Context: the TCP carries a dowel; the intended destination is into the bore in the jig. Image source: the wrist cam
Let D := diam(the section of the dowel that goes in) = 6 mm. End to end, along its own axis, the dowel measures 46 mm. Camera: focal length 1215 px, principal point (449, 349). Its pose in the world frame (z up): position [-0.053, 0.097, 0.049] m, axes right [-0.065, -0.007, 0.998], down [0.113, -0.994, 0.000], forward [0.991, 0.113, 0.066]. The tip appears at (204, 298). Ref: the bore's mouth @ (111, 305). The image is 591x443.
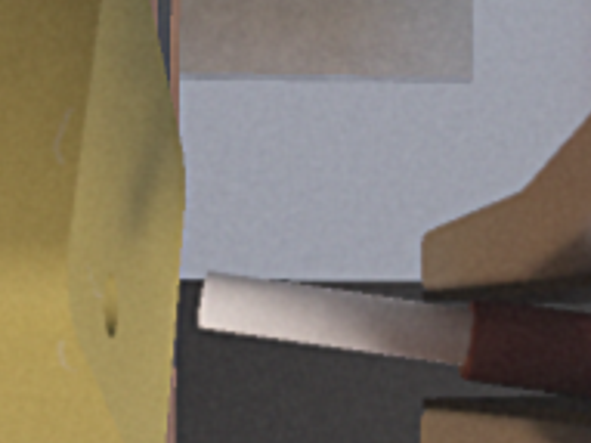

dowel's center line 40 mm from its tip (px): (575, 353)
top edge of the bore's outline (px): (110, 273)
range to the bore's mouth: 13.1 cm
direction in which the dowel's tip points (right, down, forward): [-0.98, -0.14, -0.12]
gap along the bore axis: 9.6 mm
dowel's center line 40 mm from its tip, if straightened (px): (583, 299)
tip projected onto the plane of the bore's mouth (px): (111, 298)
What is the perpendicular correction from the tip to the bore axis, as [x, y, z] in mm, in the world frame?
[0.1, -0.8, 0.0]
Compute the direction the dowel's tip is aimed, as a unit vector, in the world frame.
[-0.07, 0.14, -0.99]
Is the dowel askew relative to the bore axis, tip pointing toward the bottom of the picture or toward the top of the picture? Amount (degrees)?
up, 8.4 deg
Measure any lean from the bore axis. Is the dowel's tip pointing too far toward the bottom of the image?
No
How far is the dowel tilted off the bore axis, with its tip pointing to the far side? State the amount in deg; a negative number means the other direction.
-2.9
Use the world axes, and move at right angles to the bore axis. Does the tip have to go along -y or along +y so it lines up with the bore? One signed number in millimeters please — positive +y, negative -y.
-0.8
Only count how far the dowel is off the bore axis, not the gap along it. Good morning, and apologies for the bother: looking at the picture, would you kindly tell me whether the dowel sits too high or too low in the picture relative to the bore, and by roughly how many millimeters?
Too high, by 0.8 mm
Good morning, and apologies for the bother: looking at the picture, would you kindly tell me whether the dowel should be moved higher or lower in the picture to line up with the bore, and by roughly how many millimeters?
Lower, by 0.8 mm
